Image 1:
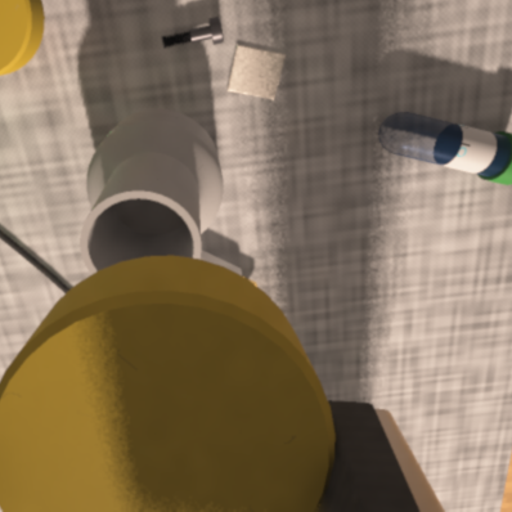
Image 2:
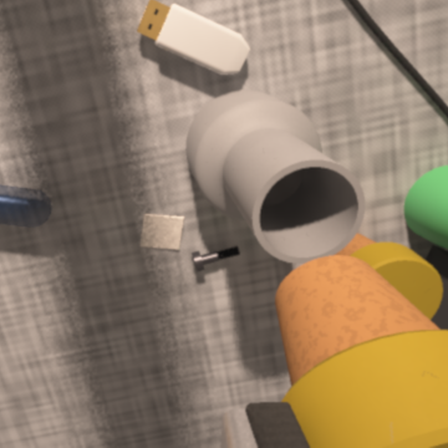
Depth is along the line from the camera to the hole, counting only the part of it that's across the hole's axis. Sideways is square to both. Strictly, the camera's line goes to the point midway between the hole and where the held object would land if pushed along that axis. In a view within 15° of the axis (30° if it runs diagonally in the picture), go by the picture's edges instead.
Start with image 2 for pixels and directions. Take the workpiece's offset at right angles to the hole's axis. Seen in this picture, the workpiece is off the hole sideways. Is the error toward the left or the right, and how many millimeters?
Toward the left, 9.8 mm
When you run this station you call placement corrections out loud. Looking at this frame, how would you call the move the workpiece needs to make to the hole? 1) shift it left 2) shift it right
2
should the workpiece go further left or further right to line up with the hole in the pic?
further right
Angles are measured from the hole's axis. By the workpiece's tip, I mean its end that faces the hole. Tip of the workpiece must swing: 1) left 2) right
1
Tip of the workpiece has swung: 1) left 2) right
2
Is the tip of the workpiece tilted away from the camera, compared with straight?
No
